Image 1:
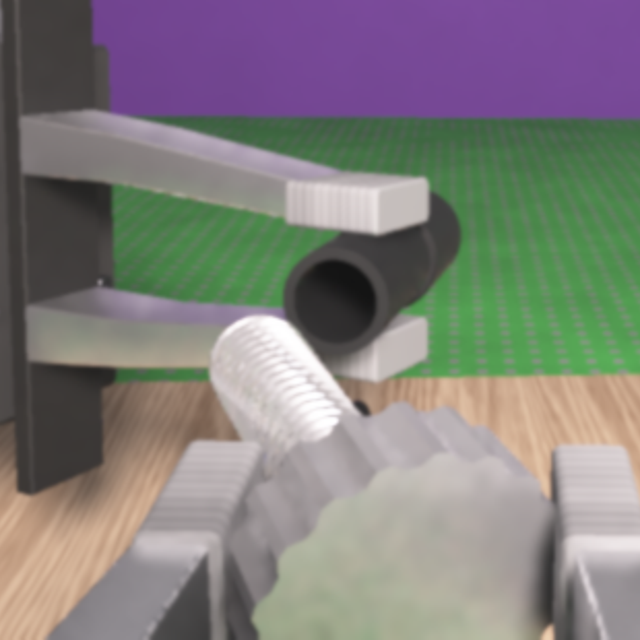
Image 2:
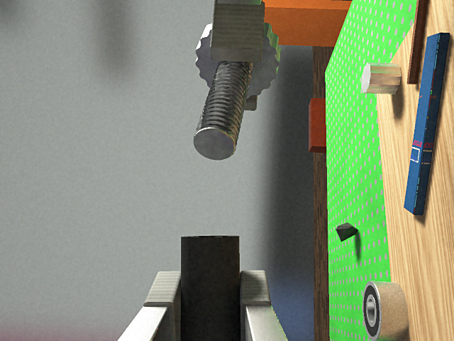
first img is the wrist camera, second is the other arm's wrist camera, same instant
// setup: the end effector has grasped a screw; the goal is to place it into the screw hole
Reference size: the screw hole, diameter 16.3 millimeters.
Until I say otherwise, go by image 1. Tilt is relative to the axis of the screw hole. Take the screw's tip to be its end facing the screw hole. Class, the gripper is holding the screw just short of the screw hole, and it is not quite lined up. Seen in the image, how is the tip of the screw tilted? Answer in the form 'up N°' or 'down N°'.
up 9.4°
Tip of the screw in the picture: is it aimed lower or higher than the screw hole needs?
higher
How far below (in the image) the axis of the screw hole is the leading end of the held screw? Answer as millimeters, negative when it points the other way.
2
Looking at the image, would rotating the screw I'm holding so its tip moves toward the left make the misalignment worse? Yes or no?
Yes
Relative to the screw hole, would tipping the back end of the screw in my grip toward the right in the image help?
No
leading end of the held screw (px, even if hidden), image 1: (255, 358)
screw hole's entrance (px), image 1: (335, 301)
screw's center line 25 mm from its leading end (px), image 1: (302, 431)
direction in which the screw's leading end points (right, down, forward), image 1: [-0.44, -0.25, 0.86]
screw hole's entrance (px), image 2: (210, 236)
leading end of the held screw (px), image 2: (213, 145)
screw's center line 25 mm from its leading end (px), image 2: (225, 103)
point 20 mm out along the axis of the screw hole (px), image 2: (209, 180)
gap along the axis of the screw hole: 32 mm
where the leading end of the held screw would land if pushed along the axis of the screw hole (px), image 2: (214, 236)
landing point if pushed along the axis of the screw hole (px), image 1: (314, 310)
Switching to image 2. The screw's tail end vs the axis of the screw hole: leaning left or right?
right
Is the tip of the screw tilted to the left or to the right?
The tip is tilted to the left.
